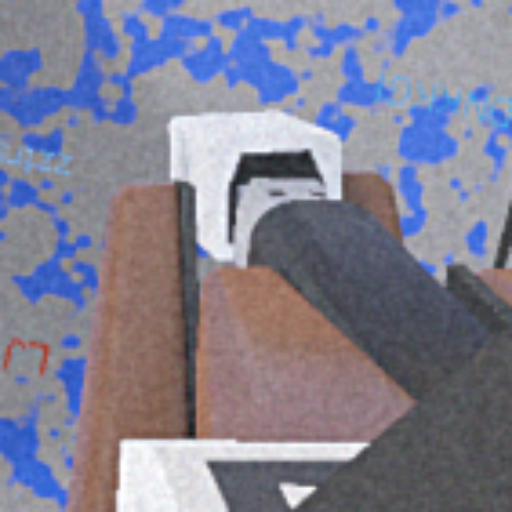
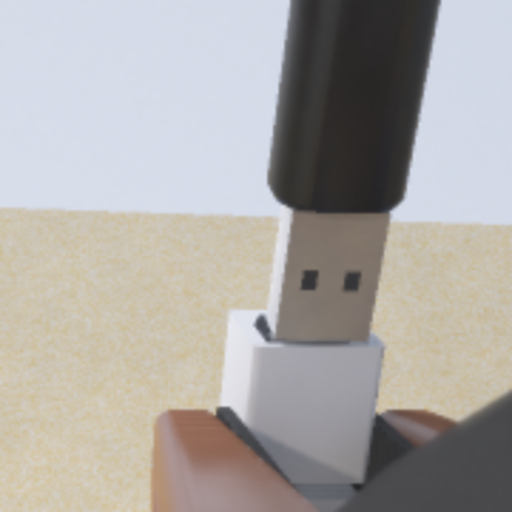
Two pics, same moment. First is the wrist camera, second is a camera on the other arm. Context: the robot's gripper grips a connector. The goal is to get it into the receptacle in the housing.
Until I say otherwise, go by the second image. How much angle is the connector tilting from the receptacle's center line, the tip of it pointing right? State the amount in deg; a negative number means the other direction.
-2

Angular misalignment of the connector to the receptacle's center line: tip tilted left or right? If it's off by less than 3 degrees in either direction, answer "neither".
neither

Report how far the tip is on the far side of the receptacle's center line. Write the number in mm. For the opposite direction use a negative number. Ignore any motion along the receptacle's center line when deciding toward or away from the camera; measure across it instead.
-1.7

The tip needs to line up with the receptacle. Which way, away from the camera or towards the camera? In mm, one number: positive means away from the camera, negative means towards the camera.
+1.7

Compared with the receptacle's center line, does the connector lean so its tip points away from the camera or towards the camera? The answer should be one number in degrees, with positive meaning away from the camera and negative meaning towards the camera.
+6

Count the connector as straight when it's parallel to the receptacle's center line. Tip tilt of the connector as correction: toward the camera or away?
As correction, the tip should be tilted 6° toward the camera.

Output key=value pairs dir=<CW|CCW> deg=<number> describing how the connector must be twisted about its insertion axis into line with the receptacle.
dir=CCW deg=4
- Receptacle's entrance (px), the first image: (276, 197)
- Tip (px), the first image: (279, 218)
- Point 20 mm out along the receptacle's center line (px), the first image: (331, 231)
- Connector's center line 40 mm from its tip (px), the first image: (405, 369)
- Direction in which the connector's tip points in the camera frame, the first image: [-0.02, -0.34, 0.94]
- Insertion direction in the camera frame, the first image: [-0.02, -0.23, 0.97]
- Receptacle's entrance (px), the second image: (304, 327)
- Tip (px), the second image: (312, 325)
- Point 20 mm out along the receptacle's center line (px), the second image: (332, 100)
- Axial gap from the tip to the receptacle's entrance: 0.8 mm
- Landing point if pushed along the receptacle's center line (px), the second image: (311, 333)
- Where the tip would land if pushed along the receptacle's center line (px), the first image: (277, 217)
